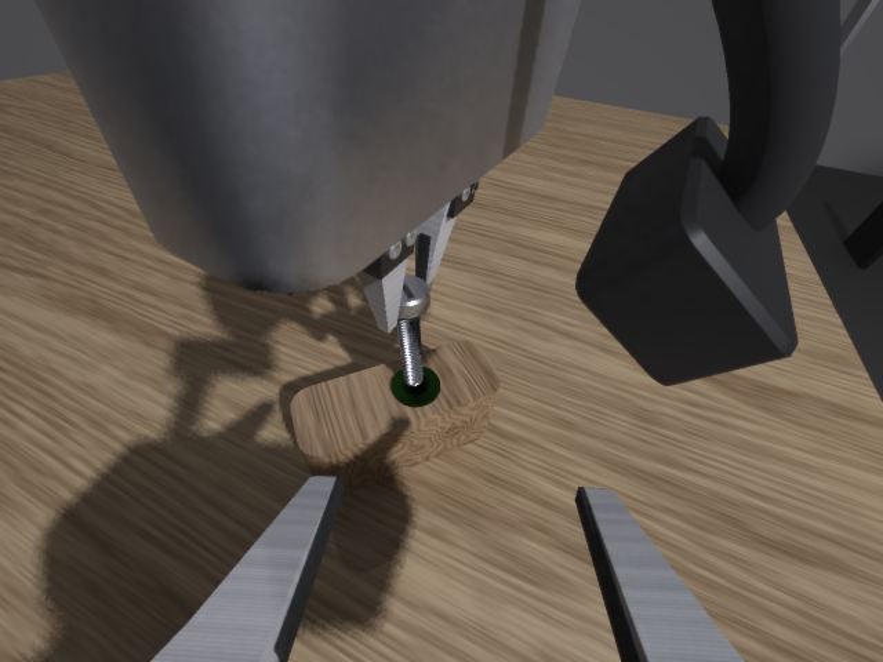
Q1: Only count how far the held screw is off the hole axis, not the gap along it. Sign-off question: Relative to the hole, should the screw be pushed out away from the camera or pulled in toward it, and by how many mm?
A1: In toward the camera, 1.5 mm
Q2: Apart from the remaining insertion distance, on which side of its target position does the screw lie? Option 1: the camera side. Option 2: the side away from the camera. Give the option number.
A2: 2
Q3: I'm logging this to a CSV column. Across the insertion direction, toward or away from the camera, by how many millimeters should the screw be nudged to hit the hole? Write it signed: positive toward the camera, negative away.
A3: 1.5
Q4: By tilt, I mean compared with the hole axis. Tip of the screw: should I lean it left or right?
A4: Left.
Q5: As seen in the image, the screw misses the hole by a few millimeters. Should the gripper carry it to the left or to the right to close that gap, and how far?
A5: To the right, 1.3 mm
